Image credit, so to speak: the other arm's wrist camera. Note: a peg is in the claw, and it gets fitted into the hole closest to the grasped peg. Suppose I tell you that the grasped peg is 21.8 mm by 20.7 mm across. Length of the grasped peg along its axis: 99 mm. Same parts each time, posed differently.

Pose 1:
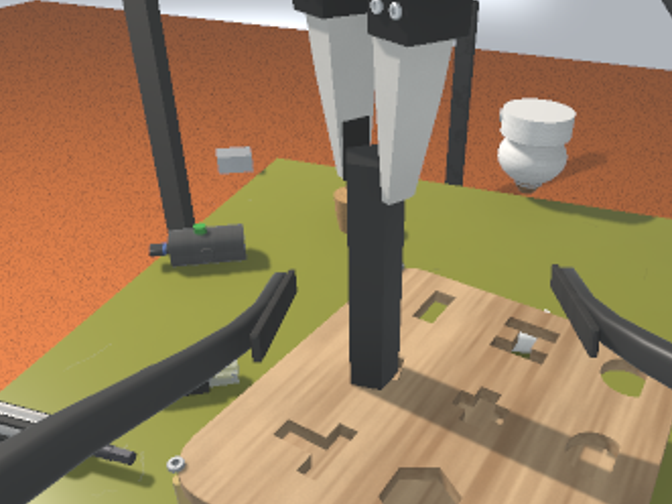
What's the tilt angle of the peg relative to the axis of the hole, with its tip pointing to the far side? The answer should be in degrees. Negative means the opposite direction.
0
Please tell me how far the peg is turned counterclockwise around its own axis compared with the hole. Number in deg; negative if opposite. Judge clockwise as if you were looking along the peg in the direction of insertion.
-19
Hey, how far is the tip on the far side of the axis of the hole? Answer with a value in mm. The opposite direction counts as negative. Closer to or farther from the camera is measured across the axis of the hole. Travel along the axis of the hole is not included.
-5.5
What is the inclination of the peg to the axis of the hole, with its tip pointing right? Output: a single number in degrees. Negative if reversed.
0
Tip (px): [371, 372]
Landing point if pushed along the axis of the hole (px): [371, 372]

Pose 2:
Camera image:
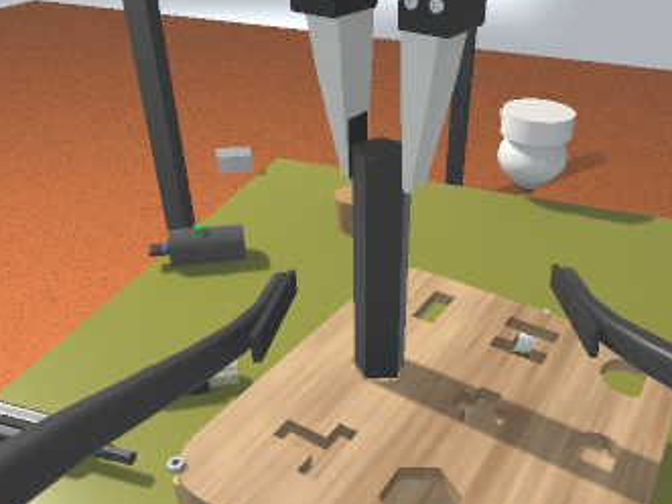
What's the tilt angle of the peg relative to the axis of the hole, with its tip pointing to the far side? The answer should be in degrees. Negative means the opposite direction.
0
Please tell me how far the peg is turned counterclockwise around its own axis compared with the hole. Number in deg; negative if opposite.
0
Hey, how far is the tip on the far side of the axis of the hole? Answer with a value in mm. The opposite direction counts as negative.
0.0
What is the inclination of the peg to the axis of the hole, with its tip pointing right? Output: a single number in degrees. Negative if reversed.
0
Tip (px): [380, 363]
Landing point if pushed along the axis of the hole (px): [380, 364]

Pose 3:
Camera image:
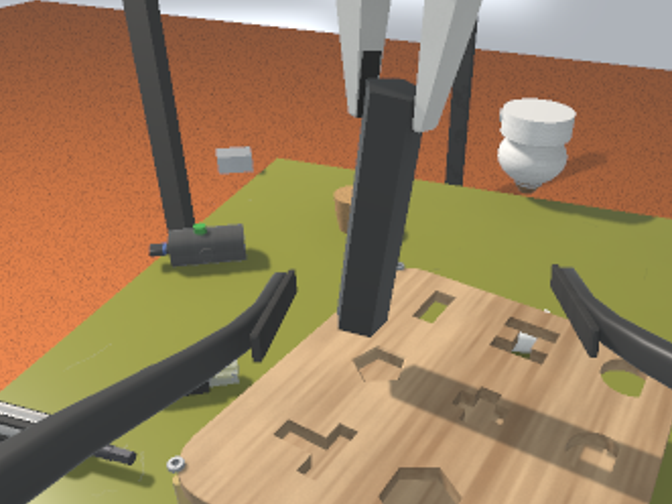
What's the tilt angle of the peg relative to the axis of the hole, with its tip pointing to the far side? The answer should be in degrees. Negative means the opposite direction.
1
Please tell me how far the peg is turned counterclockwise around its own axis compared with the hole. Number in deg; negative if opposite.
-17
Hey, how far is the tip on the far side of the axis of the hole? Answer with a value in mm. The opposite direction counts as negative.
1.9
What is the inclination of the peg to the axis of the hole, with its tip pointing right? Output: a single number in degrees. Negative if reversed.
-7
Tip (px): [360, 320]
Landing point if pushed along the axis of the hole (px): [360, 361]

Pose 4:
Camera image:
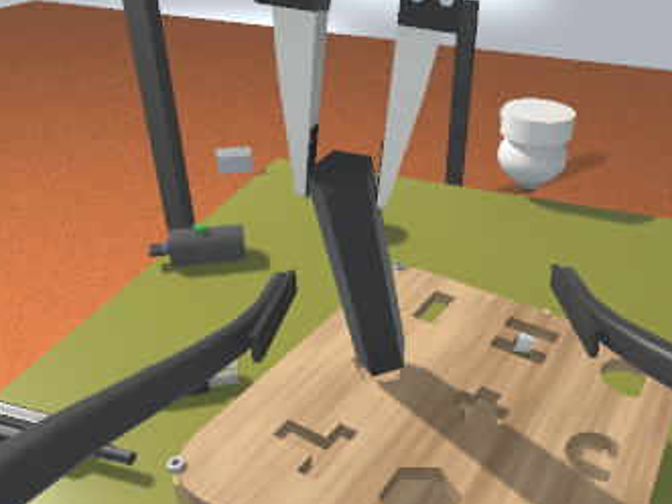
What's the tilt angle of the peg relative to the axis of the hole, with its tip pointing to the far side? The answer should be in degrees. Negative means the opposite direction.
14
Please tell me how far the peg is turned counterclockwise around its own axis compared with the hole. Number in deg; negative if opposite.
8
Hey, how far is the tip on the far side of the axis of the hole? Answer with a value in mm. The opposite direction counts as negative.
-2.1
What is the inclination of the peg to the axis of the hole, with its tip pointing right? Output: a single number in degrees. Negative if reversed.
8
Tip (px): [382, 355]
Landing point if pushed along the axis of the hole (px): [382, 367]

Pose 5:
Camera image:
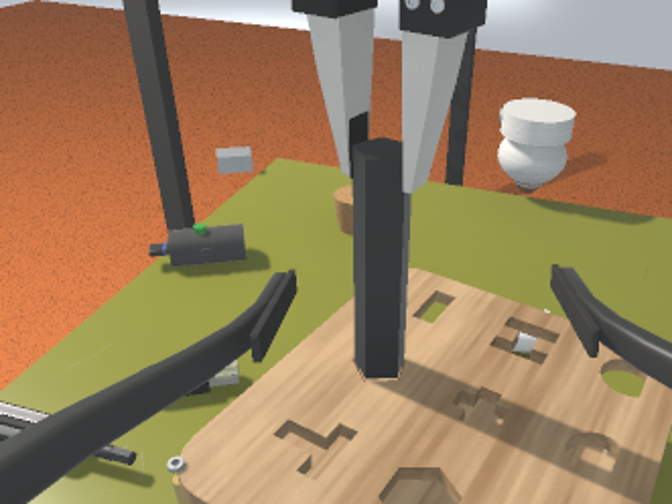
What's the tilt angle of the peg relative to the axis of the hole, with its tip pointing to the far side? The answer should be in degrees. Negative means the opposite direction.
0
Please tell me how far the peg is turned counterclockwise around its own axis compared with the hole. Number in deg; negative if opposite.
0
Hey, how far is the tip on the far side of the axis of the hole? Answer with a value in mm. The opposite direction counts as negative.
0.0
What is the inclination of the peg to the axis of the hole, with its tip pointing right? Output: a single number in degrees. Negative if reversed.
0
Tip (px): [380, 363]
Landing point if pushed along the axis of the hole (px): [380, 364]

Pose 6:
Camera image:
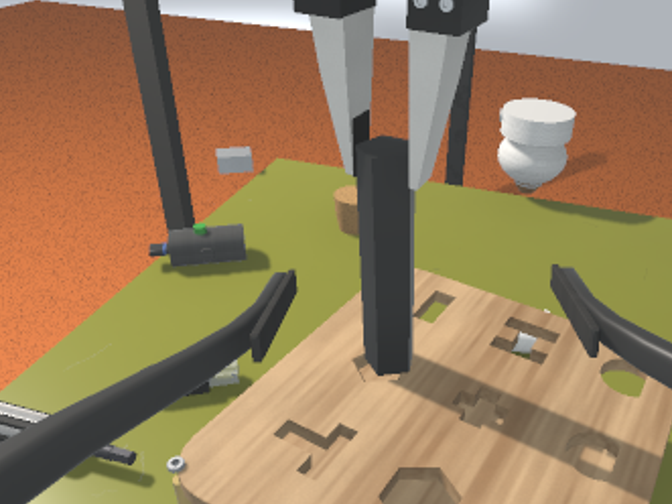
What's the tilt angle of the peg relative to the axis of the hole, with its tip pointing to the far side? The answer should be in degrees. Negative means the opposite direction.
0
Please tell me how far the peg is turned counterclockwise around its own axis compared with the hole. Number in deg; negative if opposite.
5
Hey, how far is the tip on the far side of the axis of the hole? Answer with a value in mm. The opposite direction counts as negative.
2.5
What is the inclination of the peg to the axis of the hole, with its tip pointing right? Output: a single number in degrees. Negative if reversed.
2
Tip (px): [390, 359]
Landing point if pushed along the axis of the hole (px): [390, 360]

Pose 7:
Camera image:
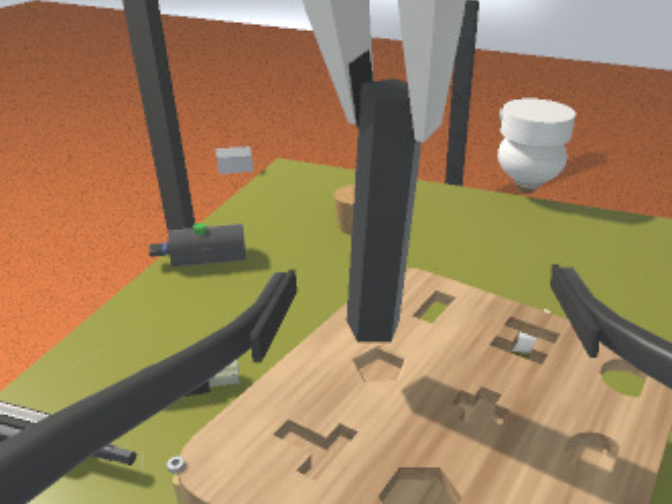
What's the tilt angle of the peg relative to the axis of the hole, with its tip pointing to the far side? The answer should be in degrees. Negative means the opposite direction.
2
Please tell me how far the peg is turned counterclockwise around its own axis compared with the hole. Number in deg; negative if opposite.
-1
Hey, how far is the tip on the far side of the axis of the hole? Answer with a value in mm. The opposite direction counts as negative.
-4.3
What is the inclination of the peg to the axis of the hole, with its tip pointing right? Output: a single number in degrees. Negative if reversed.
-4
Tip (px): [373, 327]
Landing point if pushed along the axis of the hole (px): [372, 371]

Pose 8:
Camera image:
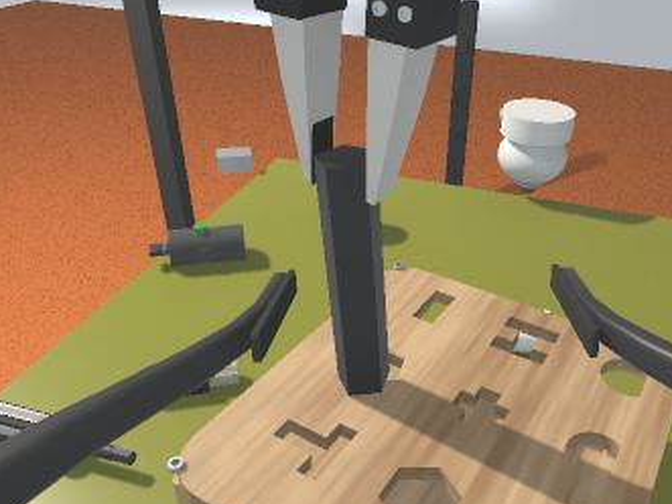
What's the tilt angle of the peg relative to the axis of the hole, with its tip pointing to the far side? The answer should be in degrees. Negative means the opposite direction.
-1
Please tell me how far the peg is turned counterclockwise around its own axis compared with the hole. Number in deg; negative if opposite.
0
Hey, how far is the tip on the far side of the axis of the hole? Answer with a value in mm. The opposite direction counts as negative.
-10.2
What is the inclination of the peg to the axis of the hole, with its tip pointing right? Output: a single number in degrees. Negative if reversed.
4
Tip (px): [364, 379]
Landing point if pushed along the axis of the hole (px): [364, 380]
